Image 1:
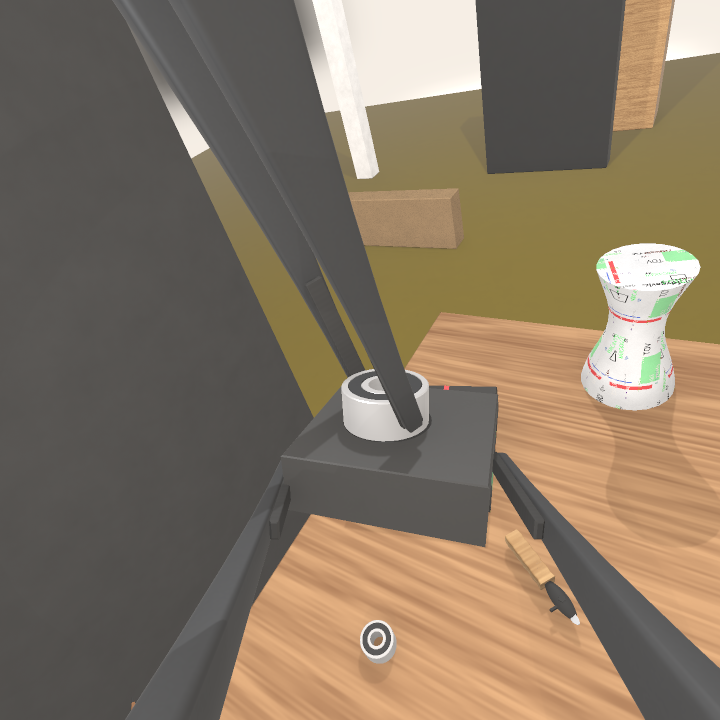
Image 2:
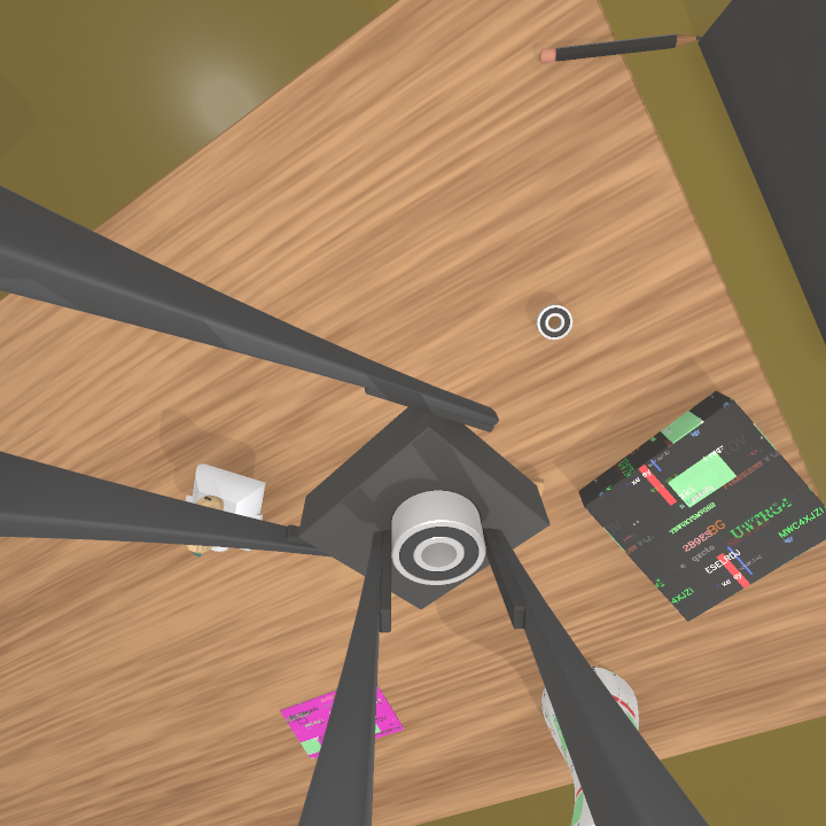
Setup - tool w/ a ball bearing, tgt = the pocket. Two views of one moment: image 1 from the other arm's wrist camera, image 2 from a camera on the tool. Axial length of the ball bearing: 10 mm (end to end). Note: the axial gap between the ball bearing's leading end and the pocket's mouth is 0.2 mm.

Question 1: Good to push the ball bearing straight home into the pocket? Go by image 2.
Yes. It's lined up and straight, so push it straight in.
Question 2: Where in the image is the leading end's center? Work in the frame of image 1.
[386, 419]
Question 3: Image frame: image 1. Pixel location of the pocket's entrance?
[387, 419]
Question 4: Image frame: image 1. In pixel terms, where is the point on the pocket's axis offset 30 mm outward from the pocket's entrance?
[384, 312]
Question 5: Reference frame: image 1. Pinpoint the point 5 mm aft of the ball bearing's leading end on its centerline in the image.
[385, 402]
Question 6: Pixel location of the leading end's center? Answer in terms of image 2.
[435, 523]
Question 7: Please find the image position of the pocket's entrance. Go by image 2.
[436, 524]
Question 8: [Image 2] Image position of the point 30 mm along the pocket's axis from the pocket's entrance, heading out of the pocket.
[446, 626]
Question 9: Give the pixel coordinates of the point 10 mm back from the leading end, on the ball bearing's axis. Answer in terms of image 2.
[438, 553]
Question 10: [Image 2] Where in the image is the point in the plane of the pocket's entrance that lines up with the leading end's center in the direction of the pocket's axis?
[435, 523]
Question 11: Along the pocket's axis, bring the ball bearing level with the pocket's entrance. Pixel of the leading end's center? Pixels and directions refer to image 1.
[386, 419]
